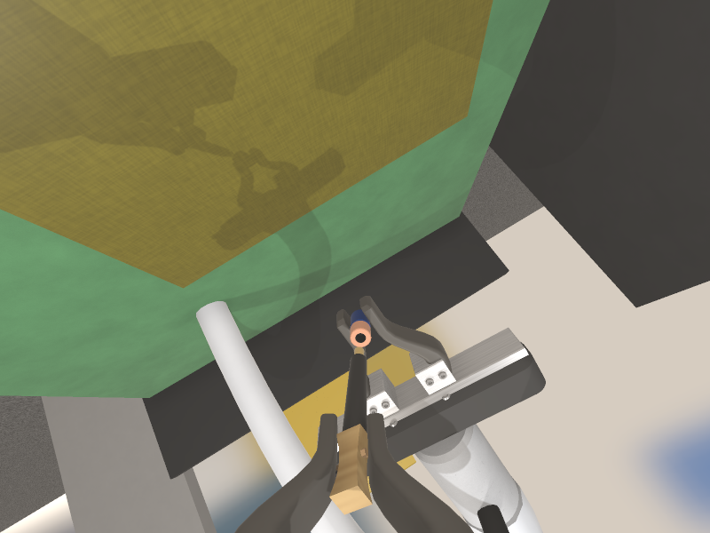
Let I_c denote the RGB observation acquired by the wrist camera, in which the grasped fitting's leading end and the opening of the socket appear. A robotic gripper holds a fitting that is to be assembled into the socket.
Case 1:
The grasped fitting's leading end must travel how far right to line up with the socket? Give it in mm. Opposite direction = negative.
0.7

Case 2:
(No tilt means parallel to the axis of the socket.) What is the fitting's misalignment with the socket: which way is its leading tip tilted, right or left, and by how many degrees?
Right, 2 degrees

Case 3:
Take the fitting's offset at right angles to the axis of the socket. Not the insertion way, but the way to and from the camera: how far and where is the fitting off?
1.4 mm too far from the camera

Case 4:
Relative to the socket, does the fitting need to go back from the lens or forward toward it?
Forward toward the lens, 1.4 mm.

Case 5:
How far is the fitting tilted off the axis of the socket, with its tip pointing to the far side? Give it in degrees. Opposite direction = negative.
-4

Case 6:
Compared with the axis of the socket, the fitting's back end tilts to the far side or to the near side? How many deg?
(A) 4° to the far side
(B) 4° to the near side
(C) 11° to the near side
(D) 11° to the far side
A

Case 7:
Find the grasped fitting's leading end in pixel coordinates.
(359, 350)

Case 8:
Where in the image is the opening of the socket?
(360, 338)

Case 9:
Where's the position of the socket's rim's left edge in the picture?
(355, 338)

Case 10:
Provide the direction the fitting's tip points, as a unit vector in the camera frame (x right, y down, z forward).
[0.06, -0.35, 0.93]

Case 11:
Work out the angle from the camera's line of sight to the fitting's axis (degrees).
34°

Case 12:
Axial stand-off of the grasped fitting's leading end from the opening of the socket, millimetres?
9.5 mm

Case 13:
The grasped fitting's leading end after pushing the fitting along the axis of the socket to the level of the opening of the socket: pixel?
(359, 340)
